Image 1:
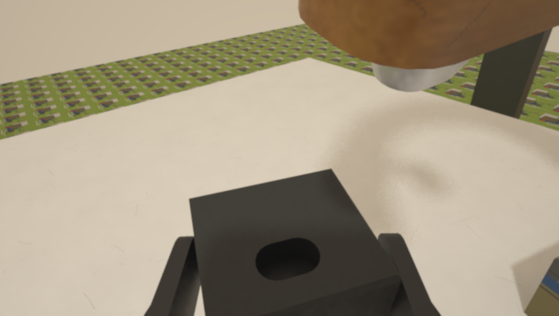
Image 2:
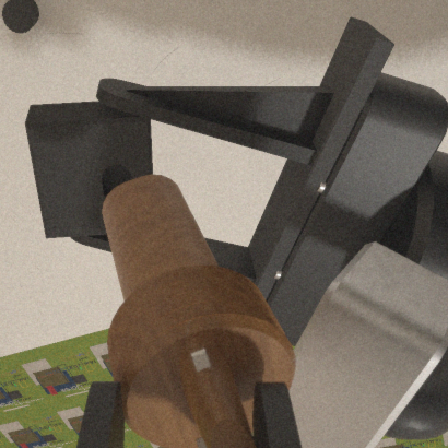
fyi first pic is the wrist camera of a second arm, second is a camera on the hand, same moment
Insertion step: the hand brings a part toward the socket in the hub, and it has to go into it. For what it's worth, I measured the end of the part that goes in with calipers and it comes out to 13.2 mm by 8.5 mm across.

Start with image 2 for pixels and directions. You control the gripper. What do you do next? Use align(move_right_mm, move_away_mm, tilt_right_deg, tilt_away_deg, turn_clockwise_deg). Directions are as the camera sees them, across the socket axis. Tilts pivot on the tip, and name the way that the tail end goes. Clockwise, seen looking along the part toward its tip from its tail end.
align(-6.9, 13.0, -7, 0, 14)
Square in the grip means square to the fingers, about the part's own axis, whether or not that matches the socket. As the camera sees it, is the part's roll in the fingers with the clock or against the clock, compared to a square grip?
against the clock
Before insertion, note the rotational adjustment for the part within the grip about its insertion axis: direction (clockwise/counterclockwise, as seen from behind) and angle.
Clockwise, 14°
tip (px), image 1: (413, 71)
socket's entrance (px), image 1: (287, 257)
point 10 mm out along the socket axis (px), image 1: (288, 226)
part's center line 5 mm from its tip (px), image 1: (428, 31)
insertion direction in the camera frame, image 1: [0.00, 0.77, 0.64]
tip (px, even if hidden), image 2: (146, 217)
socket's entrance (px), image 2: (117, 185)
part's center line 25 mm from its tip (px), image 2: (170, 282)
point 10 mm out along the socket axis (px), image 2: (118, 201)
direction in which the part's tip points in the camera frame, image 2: [-0.22, -0.58, 0.79]
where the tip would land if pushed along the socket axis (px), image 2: (137, 143)
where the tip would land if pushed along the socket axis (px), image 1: (360, 269)
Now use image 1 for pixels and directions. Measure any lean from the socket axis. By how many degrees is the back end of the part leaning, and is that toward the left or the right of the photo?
3°, toward the right.
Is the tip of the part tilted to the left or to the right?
The tip is tilted to the left.
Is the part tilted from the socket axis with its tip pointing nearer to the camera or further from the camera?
further
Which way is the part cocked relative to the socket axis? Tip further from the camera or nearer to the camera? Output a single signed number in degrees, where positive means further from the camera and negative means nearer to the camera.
7
